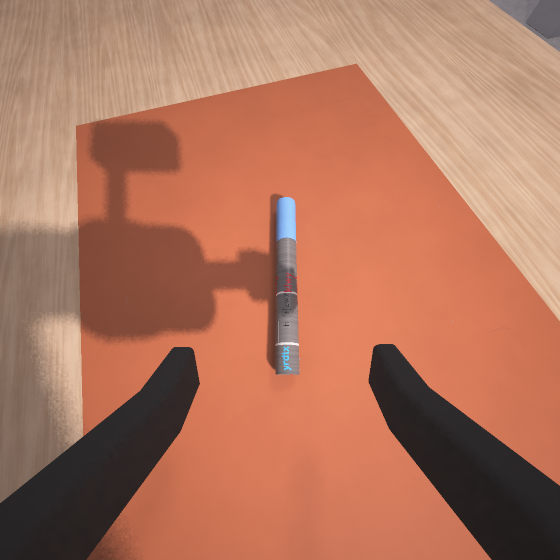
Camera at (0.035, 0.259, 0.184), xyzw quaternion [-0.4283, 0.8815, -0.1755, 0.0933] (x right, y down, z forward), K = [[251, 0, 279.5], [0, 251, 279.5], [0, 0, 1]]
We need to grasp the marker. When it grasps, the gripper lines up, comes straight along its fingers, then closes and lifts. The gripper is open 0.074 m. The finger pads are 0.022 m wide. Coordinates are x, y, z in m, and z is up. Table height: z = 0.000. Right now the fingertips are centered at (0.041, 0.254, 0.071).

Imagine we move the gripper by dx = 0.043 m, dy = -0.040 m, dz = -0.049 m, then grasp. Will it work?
No

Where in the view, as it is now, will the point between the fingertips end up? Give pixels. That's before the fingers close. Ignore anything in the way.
(290, 282)

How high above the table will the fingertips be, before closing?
0.022 m

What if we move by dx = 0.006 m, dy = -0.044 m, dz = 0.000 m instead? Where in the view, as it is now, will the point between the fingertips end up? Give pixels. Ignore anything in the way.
(348, 295)

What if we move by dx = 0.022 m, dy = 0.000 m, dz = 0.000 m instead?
(253, 326)
